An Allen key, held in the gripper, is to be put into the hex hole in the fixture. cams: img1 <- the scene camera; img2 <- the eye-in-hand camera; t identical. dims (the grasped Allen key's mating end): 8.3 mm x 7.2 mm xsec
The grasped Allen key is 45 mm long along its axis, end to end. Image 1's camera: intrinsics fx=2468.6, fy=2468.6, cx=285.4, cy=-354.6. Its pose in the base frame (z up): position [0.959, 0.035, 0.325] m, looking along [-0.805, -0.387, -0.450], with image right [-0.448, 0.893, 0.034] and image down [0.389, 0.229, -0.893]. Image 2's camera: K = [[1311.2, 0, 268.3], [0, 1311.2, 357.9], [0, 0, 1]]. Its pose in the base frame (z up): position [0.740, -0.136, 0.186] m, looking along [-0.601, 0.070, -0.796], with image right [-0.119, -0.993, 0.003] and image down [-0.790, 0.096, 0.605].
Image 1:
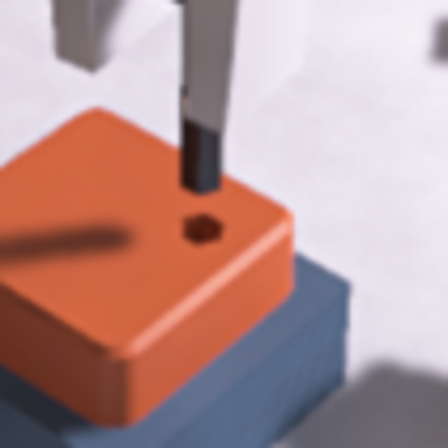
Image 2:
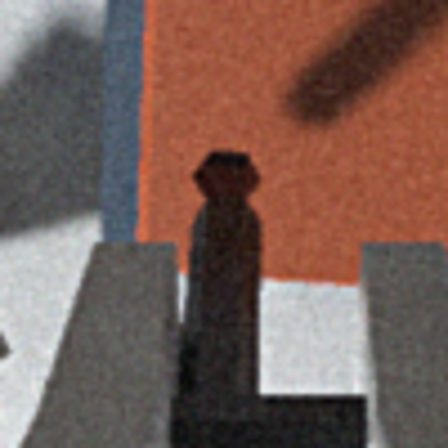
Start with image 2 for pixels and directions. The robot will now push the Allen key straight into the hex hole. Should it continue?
No. Roll the Allen key 5 degrees clockwise, as seen from its tail end. Then push it straight in.
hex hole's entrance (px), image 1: [200, 229]
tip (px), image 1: [201, 183]
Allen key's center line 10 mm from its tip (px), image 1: [201, 137]
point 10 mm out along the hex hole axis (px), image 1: [201, 183]
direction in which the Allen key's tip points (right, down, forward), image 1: [-0.03, 0.89, 0.46]
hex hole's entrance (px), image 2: [227, 178]
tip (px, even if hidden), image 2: [226, 219]
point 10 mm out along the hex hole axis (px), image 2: [225, 219]
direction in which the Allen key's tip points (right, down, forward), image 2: [0.00, -0.60, 0.80]
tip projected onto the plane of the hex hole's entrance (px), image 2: [228, 178]
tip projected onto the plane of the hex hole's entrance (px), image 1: [200, 228]

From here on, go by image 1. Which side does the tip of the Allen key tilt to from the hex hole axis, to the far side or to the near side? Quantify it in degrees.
1 degree to the far side
